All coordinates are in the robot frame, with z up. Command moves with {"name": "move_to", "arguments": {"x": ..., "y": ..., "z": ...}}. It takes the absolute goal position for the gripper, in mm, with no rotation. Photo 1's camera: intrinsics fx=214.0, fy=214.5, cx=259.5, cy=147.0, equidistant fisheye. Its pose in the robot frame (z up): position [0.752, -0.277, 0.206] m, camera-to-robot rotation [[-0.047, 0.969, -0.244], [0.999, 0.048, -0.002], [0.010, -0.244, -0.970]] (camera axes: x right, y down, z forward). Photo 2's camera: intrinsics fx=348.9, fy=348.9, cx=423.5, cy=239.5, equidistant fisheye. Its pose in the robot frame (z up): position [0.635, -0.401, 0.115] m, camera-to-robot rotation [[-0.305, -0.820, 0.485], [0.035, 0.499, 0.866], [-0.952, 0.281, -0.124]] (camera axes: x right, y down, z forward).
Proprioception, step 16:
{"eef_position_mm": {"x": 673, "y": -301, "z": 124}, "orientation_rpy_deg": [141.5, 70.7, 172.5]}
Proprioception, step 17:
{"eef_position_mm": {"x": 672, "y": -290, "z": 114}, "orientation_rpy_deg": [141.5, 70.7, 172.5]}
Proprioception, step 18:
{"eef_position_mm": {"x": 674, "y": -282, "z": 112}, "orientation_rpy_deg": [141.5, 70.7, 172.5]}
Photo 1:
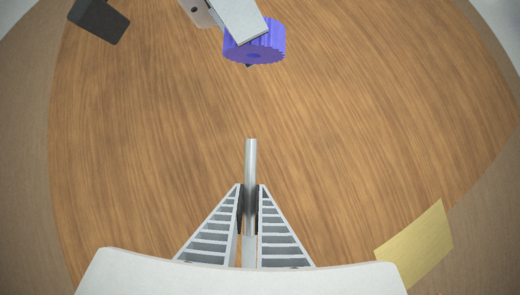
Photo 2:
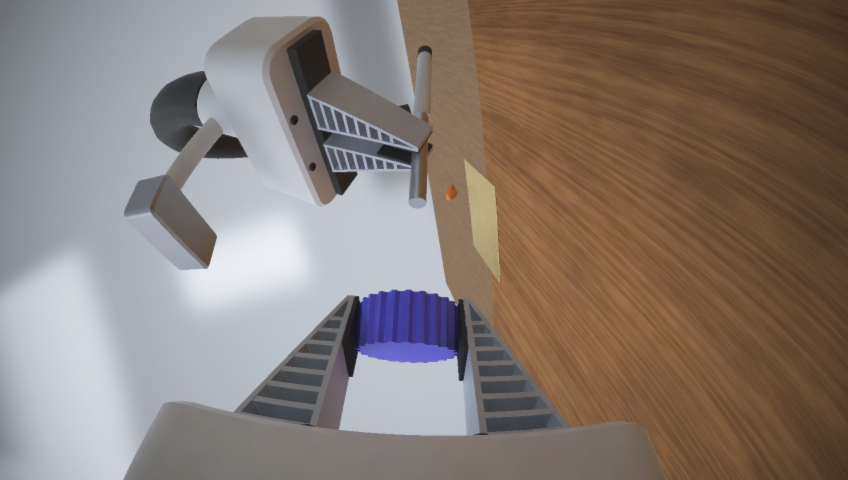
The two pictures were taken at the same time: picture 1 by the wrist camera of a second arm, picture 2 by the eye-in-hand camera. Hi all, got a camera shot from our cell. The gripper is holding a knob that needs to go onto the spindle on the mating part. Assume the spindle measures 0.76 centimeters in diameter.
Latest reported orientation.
[141.5, 70.7, 172.5]
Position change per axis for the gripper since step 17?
{"x": 2, "y": 8, "z": -2}
